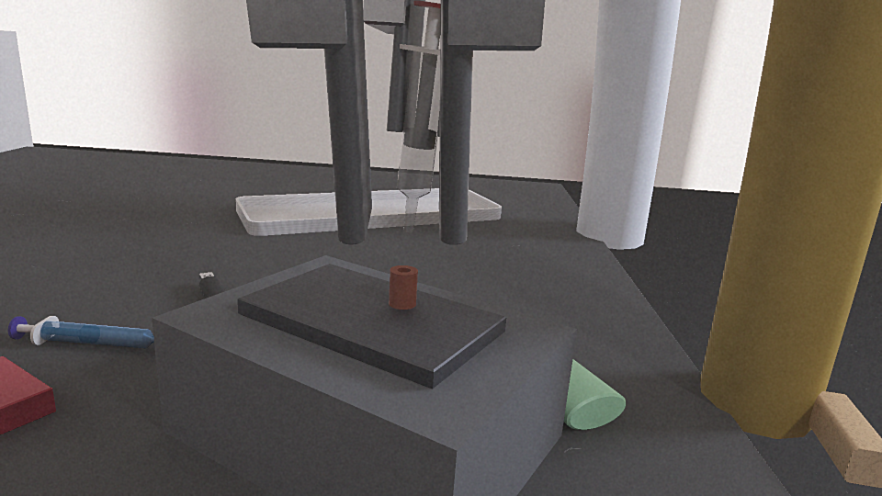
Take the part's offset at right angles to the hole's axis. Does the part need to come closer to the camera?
No.
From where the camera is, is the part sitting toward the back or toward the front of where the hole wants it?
front
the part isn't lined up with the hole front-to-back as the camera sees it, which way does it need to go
back, away from the camera
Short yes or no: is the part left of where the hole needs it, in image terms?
No
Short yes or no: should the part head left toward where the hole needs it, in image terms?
Yes
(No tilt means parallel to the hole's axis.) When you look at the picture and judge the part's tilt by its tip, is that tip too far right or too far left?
The tip is too far left.
